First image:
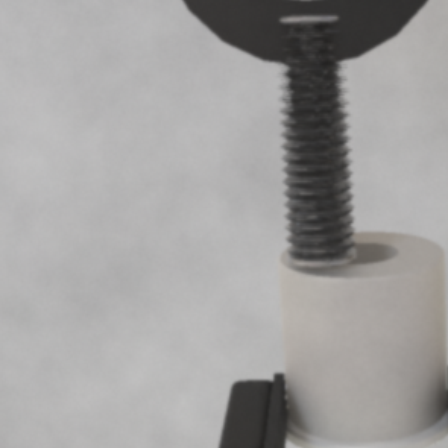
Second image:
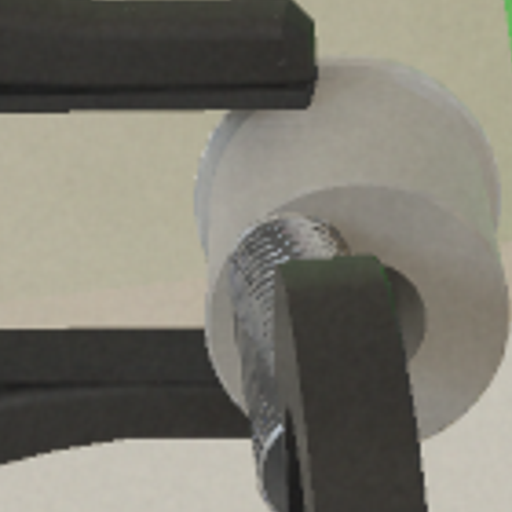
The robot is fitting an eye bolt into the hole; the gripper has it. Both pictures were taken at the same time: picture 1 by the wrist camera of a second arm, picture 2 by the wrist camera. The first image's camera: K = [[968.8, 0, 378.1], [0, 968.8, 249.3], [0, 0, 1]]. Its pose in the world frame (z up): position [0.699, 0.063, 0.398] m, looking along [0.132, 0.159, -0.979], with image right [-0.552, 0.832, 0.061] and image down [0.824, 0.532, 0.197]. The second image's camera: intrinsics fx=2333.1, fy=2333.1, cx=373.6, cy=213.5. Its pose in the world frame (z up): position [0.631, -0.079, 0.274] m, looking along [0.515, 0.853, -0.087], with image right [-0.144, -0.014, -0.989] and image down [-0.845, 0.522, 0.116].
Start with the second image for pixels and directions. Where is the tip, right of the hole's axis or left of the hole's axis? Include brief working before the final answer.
Tip at (289, 266), hole at (358, 322)
Gap along the axis ≈ 0.8 mm
Pushed straight in, it lands at (289, 262)
Its miss has a component of 65.5 px left
Scale that way ≈ 12.67 px/mm
Offset = 65.5 / 12.67 = 5.2 mm
Final answer: left
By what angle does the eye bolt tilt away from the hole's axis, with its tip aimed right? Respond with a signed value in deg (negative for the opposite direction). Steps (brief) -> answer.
Tip at (289, 266)
30 mm back along its center line: (326, 449)
If it were straight, that would be at (293, 450)
The difference has a component of 33.5 px right
At about 15.09 px/mm, that's 33.5 / 15.09 = 2.2 mm
Its tail end leans asin(2.2 / 30) = 4° that way, so its tip points left
Final answer: -4
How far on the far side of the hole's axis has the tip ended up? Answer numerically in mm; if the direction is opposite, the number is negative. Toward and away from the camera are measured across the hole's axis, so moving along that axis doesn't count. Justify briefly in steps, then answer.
The second image: tip at (289, 266), hole at (358, 322)
The first image: tip at (321, 259), hole at (361, 253)
Let g be the gap along the axis, d the offset away from the second image's camera, and s the offset to the right in the second image
s ≈ -5.2 mm
In the second image it looks -4.8 mm out along the axis: 0.43 g + 0.9 d + 0.03 s = -4.8
In the first image it looks -0.7 mm out along the axis: 0.96 g + 0.28 s = -0.7
Solving: g = 0.8 mm, d = -5.5 mm
Final answer: -5.5
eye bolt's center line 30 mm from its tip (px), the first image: (311, 40)
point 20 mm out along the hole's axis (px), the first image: (355, 115)
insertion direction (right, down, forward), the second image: [-0.04, -0.39, 0.92]
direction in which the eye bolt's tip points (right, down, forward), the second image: [-0.12, -0.38, 0.92]
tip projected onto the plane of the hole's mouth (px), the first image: (322, 265)
